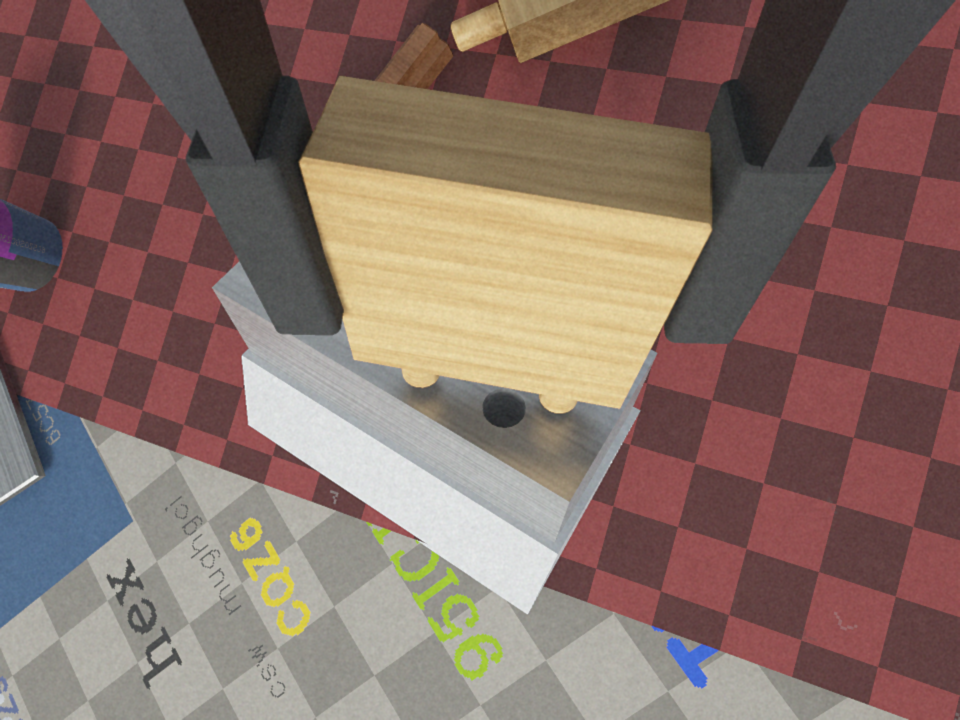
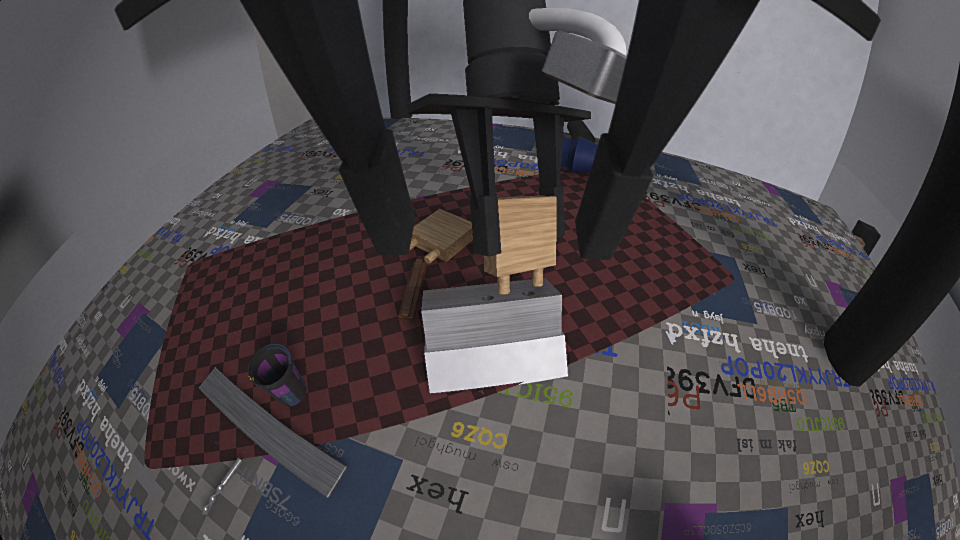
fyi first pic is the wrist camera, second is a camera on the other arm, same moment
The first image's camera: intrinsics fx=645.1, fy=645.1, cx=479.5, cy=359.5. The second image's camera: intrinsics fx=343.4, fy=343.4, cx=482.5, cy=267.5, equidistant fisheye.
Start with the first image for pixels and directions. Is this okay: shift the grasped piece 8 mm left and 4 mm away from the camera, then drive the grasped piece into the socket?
Not yet. Tilt the grasped piece's back end 2 degrees left, pivoting on its leading end. Roll it 22 degrees clockwise, as seen from its back end. Then make that move, and push it straight in.
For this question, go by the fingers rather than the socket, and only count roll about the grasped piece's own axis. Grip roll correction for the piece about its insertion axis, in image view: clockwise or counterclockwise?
counterclockwise
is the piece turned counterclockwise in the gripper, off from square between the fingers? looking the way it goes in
no
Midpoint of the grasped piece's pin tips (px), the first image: (489, 384)
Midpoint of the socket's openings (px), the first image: (447, 375)
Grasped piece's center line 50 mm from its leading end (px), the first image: (506, 207)
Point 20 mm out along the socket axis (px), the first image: (441, 321)
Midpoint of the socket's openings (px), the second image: (508, 295)
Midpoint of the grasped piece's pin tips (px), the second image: (521, 289)
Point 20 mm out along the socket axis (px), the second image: (506, 266)
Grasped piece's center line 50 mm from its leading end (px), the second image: (520, 213)
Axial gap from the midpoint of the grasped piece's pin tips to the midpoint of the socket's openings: 3 mm
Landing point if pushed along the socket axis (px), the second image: (521, 293)
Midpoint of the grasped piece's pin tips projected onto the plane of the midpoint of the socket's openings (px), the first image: (489, 391)
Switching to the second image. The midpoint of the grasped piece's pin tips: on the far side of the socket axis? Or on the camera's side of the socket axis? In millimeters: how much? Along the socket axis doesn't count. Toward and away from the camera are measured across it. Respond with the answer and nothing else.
Far side, 3 mm
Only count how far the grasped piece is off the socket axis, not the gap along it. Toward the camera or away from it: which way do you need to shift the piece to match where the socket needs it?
Toward
